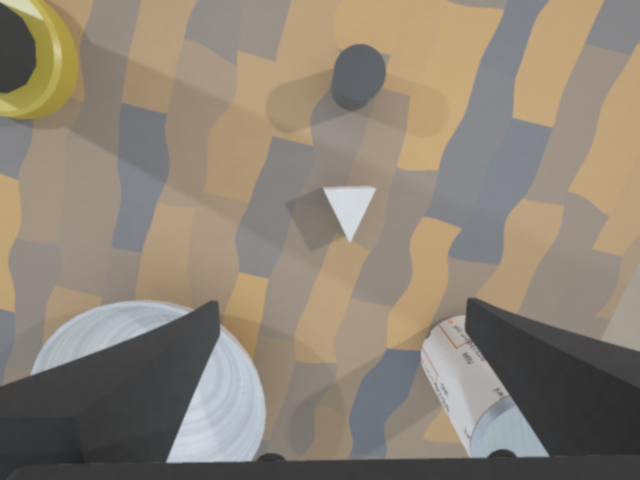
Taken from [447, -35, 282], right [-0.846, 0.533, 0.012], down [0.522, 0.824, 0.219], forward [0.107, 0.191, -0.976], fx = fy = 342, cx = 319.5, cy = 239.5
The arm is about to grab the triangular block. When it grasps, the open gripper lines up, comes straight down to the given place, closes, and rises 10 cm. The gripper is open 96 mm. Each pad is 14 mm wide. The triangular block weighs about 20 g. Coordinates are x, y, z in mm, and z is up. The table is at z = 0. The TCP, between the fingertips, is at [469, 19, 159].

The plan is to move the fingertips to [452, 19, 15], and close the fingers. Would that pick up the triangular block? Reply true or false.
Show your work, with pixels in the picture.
Open fingertips: [287, 226] and [408, 225]
Their height above the table: 15 mm
Way in: clear.
The fingers overlap it by 12 mm from their tips.
Width at the pads: 18 mm
Once gripped, the pads press on it about 25° from head-on.
Weight: about 20 g
Center of mass: [348, 205], 16 mm horizontally from the middle of where it's gripped
The pads can hold that.
Answer: true
